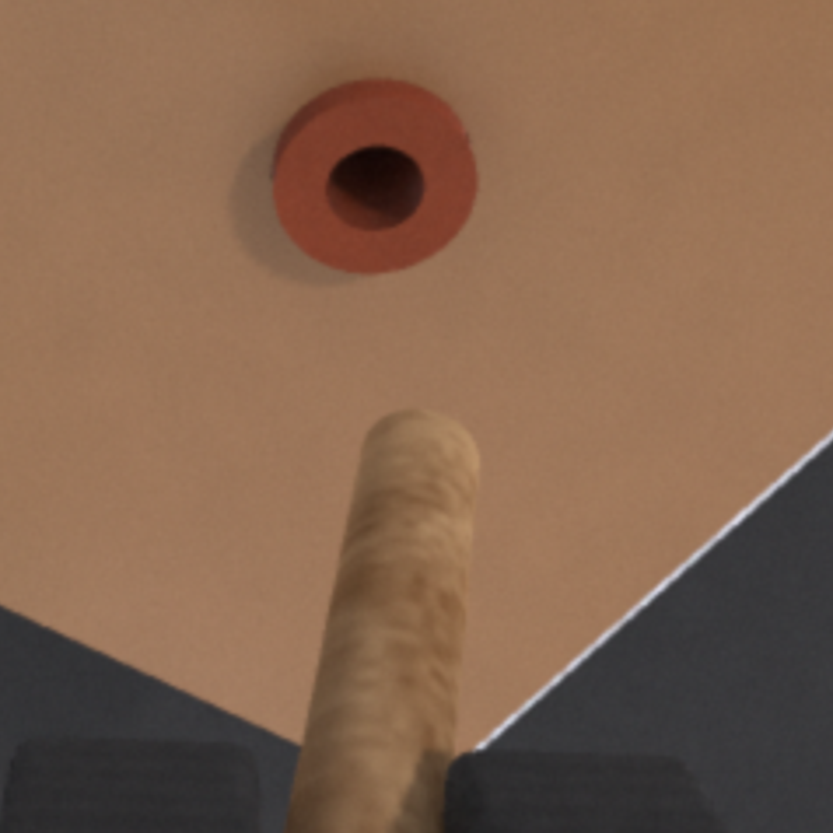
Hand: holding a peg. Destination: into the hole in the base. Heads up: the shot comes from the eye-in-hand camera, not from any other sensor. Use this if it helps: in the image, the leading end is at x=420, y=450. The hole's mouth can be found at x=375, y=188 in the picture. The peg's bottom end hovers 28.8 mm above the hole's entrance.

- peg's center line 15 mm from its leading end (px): x=398, y=604
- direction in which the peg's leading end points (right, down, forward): [0.22, -0.47, 0.86]
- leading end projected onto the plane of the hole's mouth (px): x=379, y=212
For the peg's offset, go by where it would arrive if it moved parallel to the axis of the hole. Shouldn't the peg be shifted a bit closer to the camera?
Yes
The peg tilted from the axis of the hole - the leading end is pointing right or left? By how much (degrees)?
right, 10 degrees
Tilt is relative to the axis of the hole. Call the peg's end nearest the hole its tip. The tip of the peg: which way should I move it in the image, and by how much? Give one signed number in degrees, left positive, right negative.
10°
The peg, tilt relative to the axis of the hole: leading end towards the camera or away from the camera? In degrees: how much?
away, 7 degrees
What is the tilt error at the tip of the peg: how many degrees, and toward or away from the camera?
7° away from the camera
